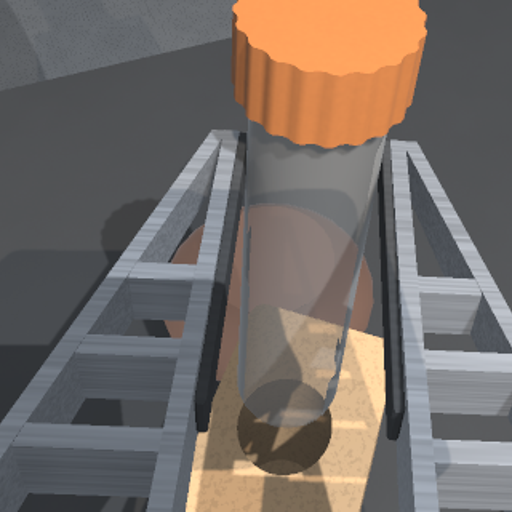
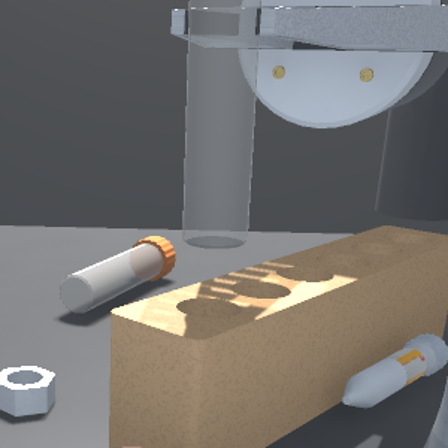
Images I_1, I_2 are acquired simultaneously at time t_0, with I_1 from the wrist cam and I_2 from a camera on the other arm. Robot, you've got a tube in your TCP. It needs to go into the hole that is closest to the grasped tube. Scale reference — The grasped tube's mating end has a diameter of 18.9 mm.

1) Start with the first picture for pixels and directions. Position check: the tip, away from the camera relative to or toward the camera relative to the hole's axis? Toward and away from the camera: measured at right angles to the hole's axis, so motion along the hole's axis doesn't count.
toward

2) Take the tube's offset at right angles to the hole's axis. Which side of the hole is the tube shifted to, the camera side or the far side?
The camera side, 1 mm.
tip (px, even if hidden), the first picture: x=287, y=379
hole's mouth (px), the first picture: x=285, y=424
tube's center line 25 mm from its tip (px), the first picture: x=296, y=302
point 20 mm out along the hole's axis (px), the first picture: x=288, y=373
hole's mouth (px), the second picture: x=208, y=307
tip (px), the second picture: x=214, y=242
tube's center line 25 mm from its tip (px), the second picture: x=218, y=154
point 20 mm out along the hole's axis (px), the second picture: x=213, y=242
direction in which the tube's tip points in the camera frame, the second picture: [0.01, 0.94, 0.34]
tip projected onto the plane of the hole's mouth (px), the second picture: x=210, y=306
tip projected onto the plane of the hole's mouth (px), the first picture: x=284, y=430

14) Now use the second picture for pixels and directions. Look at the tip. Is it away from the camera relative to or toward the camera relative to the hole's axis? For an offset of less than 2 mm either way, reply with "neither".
neither

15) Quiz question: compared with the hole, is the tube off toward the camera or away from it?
Away from it
